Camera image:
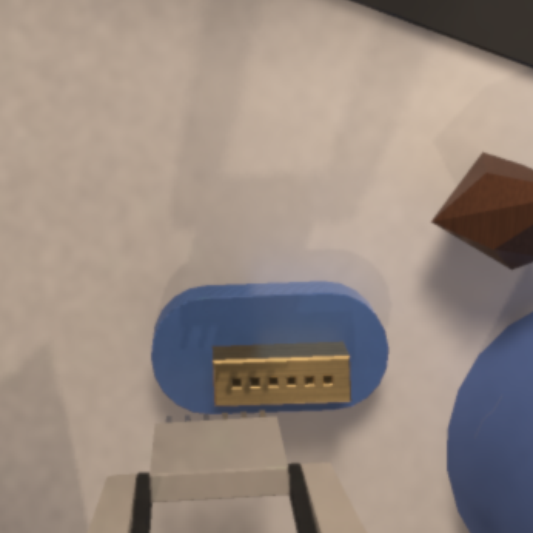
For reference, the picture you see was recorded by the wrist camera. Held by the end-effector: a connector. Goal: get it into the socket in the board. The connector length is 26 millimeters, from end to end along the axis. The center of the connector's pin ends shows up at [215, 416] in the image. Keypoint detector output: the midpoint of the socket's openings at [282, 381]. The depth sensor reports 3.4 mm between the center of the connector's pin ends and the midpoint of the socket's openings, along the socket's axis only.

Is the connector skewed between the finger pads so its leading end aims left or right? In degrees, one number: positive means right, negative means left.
0
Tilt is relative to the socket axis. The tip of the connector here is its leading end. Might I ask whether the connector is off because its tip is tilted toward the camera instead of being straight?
No
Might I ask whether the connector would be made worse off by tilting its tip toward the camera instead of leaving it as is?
No
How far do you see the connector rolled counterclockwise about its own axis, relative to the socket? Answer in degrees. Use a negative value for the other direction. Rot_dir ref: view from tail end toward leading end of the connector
1
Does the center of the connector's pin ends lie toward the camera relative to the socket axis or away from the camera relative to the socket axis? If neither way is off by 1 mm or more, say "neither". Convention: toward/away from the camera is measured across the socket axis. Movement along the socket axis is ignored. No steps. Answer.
away
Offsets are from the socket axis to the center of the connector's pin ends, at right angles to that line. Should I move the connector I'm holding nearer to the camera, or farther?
I should move it nearer.
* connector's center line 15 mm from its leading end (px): [217, 453]
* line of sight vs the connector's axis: 23°
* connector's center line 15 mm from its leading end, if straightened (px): [217, 457]
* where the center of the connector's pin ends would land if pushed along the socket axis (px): [215, 407]
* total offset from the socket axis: 13.8 mm
